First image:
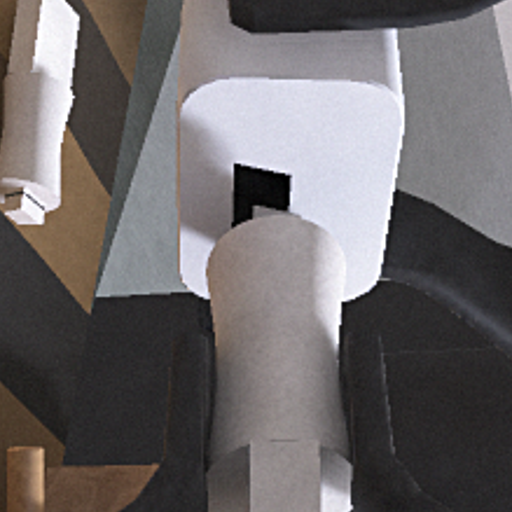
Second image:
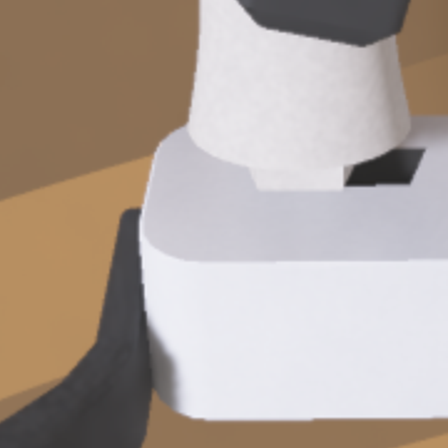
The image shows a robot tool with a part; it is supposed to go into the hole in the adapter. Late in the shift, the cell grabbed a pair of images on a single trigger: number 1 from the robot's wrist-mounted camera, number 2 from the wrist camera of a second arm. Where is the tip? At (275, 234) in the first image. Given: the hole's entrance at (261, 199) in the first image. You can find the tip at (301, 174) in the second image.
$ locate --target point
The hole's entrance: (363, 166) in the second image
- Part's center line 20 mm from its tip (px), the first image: (277, 389)
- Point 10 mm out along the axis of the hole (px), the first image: (261, 273)
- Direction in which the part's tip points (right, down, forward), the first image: [-0.04, -0.74, 0.68]
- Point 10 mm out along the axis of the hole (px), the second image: (362, 67)
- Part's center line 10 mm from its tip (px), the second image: (298, 74)
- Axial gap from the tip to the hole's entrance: 0.4 mm
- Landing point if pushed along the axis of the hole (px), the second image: (301, 178)
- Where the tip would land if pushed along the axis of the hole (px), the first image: (275, 232)

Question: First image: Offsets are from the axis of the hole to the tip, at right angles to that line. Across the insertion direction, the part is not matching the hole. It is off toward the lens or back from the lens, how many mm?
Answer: Back from the lens, 5.5 mm.

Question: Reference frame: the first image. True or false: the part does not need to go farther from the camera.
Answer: True

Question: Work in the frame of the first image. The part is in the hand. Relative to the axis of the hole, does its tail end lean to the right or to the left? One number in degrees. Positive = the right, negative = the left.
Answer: 0

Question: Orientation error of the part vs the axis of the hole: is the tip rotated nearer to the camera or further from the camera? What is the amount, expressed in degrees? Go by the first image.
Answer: 0°

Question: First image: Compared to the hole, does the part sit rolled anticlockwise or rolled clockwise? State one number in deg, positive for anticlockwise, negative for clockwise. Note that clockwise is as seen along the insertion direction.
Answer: 0

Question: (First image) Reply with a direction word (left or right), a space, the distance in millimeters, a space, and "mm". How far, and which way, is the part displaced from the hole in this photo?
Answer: right 1.5 mm

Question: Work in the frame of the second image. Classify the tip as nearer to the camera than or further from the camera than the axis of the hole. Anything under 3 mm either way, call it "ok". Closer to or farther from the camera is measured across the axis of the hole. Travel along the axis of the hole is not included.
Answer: ok
